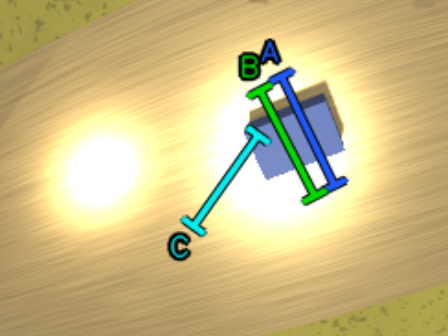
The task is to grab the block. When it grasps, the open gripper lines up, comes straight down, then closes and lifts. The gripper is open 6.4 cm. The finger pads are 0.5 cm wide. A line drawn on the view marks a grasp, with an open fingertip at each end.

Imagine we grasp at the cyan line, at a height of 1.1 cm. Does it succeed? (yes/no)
no
